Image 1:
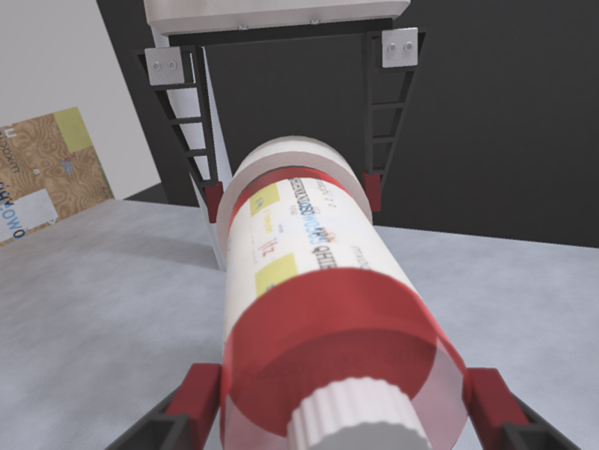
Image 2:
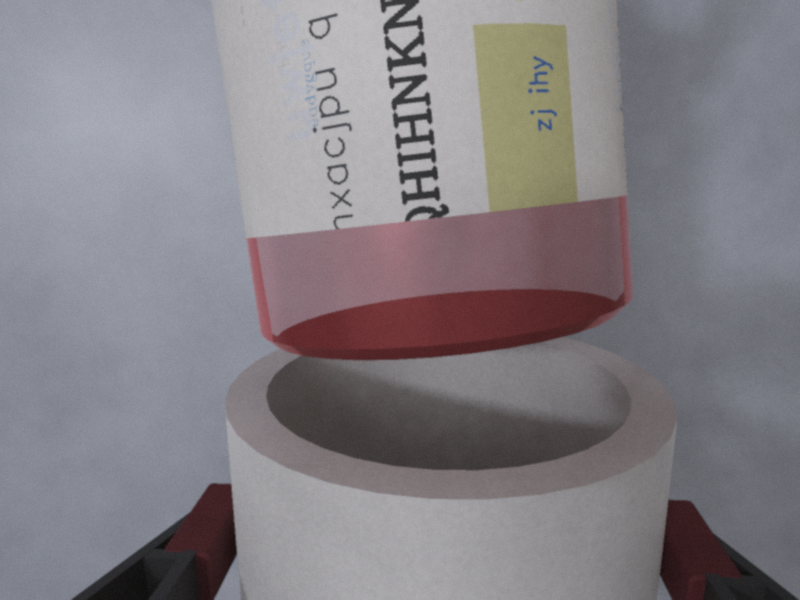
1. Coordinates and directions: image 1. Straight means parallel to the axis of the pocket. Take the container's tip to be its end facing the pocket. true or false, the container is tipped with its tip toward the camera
true
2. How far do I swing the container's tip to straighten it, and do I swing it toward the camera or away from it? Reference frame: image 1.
4.7°, away from the camera
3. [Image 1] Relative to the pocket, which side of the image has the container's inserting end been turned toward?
Left
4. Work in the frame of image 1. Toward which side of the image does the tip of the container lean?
Left
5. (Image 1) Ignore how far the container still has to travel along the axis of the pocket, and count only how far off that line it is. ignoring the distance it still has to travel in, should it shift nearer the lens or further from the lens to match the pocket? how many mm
further from the lens, 5 mm
